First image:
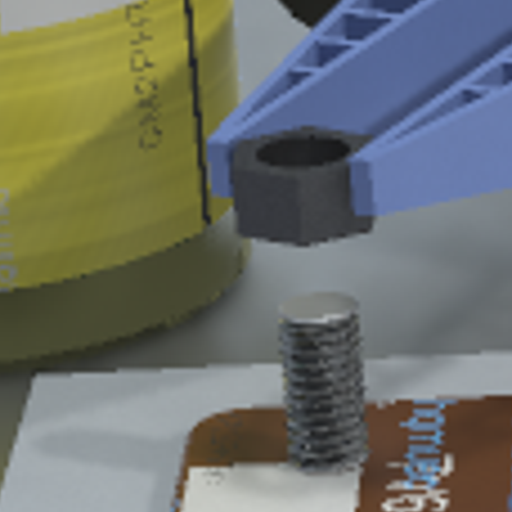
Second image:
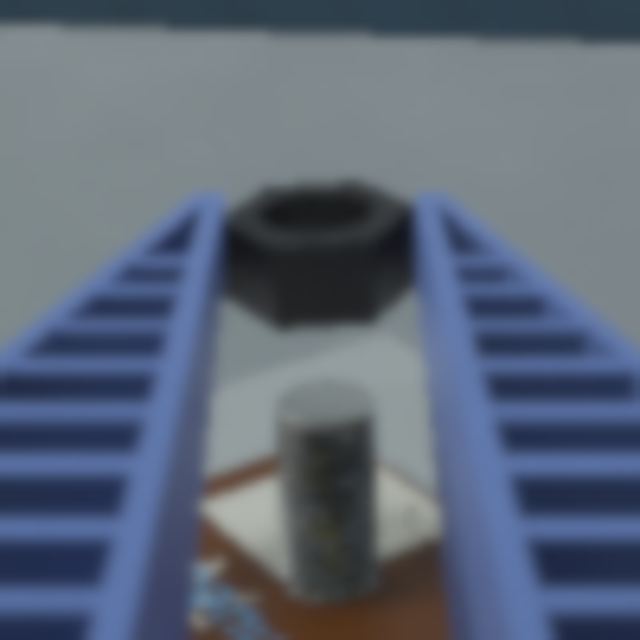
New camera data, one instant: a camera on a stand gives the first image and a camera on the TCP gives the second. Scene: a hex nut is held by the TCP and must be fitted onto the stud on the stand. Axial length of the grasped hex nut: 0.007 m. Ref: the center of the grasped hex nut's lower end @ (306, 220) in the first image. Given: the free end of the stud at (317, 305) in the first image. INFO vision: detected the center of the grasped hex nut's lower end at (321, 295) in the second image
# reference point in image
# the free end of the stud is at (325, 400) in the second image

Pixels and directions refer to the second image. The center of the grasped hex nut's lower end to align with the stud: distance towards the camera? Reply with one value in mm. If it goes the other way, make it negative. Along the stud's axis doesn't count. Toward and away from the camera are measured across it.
1
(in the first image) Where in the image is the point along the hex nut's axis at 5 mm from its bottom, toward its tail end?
(303, 170)
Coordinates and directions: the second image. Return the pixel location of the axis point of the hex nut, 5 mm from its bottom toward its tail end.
(318, 233)
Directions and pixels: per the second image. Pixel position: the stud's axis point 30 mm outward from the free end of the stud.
(312, 26)
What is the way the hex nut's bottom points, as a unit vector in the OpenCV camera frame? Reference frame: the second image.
[0.06, 0.96, 0.28]
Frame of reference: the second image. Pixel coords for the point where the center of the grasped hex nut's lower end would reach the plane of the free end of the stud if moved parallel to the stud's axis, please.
(325, 396)
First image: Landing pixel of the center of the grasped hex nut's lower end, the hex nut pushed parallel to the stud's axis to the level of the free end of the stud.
(313, 307)
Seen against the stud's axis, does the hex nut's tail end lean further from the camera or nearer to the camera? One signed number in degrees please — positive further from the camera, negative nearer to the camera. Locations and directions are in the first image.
-1
